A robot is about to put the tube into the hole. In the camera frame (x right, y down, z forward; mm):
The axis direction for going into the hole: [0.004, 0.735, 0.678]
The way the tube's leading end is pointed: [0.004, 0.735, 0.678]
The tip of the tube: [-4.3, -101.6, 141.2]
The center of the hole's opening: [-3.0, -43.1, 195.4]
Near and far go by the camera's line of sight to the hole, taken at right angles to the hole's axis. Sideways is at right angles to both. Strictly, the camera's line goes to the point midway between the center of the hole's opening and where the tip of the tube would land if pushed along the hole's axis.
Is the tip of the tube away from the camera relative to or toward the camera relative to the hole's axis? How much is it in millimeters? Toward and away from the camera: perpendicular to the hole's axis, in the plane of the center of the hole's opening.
Toward, 0.2 mm

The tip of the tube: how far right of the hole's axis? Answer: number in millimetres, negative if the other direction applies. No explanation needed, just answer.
-1.0

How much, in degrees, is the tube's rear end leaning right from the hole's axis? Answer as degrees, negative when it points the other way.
0.0

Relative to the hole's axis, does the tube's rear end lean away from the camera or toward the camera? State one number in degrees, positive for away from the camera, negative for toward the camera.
0.0
